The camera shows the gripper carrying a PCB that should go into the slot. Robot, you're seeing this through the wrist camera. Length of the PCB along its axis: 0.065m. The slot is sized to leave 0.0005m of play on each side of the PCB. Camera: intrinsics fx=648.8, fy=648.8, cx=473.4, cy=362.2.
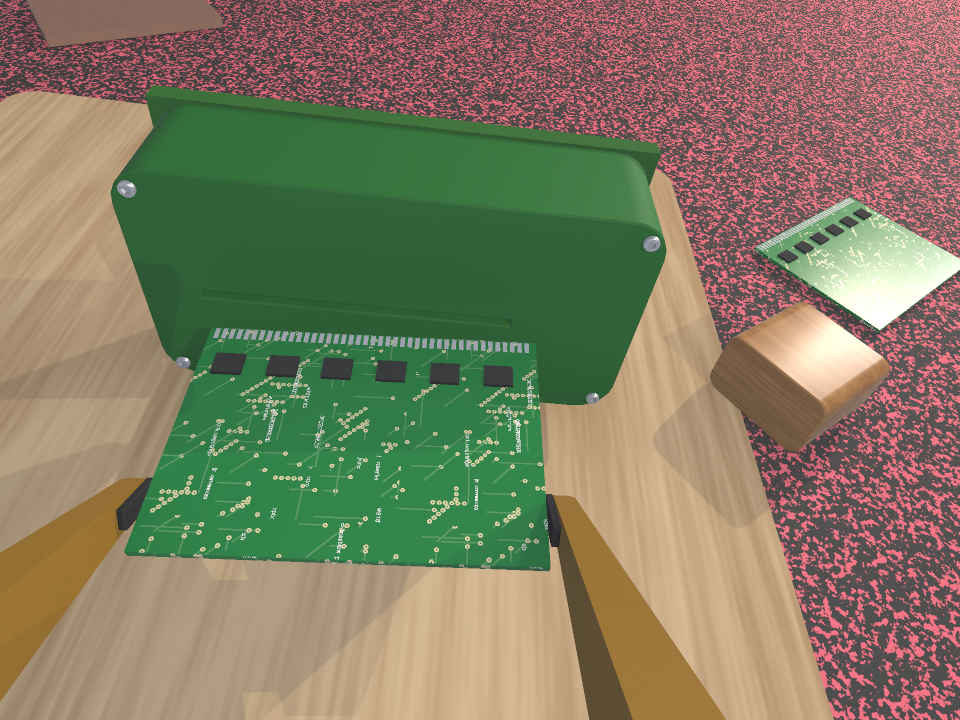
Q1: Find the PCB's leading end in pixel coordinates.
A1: (375, 336)
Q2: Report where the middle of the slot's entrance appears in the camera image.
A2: (357, 308)
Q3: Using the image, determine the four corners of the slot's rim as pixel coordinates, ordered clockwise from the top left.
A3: (202, 290), (507, 319), (505, 326), (204, 297)
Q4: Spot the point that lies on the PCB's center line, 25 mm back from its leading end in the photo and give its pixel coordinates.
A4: (363, 409)
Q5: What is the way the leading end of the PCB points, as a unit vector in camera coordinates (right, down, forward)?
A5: [0.01, -0.75, 0.66]
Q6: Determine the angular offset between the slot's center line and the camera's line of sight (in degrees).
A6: 44°
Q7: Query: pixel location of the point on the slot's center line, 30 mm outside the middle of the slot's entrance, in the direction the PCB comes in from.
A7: (340, 387)
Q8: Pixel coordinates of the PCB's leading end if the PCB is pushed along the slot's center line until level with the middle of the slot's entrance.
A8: (380, 306)
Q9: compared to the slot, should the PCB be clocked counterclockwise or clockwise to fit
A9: clockwise
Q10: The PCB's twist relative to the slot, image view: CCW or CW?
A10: CCW
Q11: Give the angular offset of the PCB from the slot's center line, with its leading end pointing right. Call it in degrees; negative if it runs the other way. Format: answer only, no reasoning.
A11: -1
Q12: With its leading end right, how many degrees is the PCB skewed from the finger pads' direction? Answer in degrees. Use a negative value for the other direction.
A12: 0
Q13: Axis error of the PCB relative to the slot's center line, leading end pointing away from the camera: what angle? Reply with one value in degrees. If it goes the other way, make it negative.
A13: -1
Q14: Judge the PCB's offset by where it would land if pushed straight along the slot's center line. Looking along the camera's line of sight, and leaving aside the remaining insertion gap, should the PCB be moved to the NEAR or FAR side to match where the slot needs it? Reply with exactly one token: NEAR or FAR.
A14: FAR
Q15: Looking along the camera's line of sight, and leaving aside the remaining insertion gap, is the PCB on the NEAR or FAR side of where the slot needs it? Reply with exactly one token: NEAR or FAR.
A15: NEAR
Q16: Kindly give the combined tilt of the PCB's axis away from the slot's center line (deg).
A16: 2°
